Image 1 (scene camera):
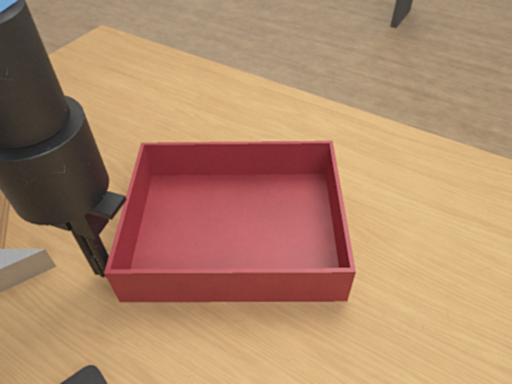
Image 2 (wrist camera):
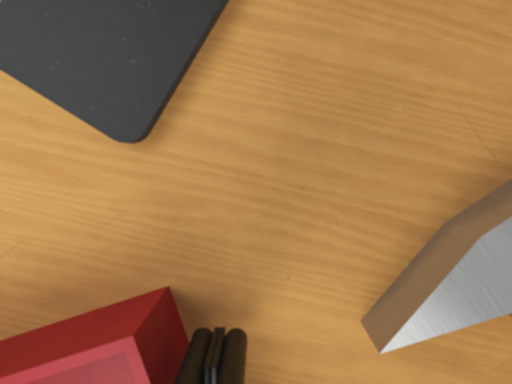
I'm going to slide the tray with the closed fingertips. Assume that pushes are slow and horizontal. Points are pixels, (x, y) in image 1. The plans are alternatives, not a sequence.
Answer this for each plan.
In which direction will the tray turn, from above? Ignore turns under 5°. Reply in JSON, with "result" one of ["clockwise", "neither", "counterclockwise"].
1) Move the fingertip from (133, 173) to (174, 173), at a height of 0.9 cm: {"result": "clockwise"}
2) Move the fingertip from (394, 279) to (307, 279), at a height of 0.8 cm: {"result": "clockwise"}
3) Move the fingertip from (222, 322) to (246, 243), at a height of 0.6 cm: {"result": "counterclockwise"}
